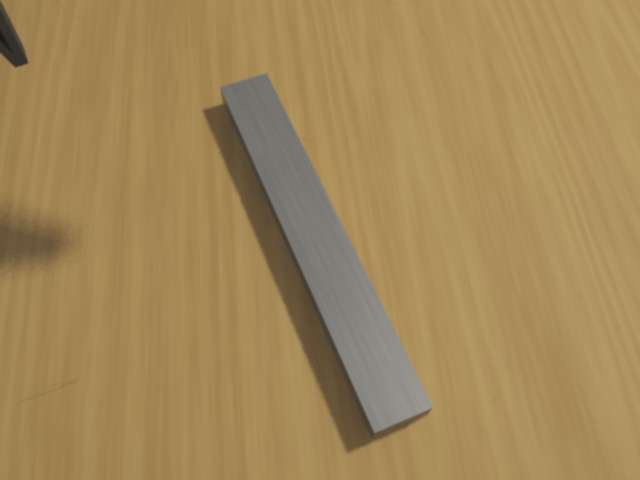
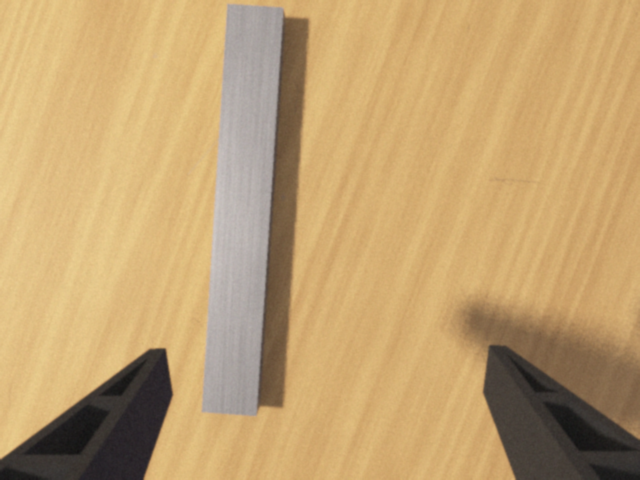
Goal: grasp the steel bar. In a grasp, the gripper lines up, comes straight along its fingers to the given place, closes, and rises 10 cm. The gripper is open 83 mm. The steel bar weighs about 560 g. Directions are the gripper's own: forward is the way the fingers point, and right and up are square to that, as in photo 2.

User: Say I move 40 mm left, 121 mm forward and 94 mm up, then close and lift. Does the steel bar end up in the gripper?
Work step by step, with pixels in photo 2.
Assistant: Open fingertips: [129, 9] and [326, 6]
Their height above the table: 40 mm
Way in: clear.
Between the pads: nothing. They close 25 mm short of it.
Answer: No

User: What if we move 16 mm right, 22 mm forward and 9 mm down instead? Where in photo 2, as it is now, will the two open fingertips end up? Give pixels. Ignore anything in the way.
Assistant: [244, 353] and [512, 351]

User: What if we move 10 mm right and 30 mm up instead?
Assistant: [196, 268] and [542, 264]

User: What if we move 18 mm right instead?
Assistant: [236, 371] and [553, 368]
